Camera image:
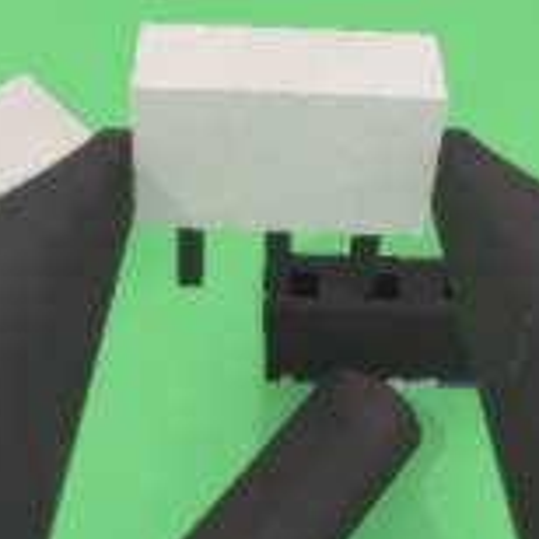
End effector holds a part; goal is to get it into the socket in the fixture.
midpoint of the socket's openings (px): (381, 283)
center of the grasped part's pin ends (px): (275, 281)
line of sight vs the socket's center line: 39°
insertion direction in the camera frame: [0.00, 0.73, 0.68]
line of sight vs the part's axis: 44°
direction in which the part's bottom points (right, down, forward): [-0.05, 0.78, 0.62]
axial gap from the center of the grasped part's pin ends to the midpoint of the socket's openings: 8 mm
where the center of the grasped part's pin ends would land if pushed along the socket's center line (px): (275, 313)
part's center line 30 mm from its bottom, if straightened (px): (274, 126)
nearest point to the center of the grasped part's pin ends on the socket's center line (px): (384, 250)
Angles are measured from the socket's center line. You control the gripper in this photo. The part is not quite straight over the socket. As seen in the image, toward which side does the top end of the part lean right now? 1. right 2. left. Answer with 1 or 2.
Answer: 1
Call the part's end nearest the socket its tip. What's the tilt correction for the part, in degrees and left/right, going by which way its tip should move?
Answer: 2° right
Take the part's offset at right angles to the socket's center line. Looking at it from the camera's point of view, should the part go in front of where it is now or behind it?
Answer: behind
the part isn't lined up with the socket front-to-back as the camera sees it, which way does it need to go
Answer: back, away from the camera
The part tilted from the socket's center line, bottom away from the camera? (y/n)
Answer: no
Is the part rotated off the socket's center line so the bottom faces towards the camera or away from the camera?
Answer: towards
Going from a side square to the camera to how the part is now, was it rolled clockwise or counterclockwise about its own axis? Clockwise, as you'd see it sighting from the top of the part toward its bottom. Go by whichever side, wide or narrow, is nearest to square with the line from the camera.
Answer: counterclockwise
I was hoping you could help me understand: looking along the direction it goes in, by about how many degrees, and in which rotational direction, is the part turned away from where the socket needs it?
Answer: 3° counterclockwise
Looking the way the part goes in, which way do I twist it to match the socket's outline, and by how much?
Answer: Clockwise, 3°
